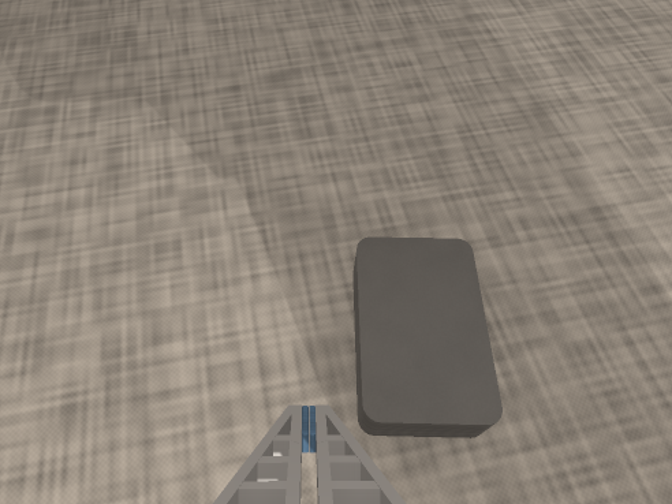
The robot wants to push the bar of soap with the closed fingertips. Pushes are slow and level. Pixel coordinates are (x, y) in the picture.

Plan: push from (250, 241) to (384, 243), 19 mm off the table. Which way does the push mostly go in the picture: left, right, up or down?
right

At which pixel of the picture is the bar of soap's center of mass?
(417, 331)

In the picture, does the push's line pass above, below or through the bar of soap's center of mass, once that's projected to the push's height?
Above it

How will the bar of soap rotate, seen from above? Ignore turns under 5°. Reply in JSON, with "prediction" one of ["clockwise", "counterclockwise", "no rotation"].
{"prediction": "clockwise"}
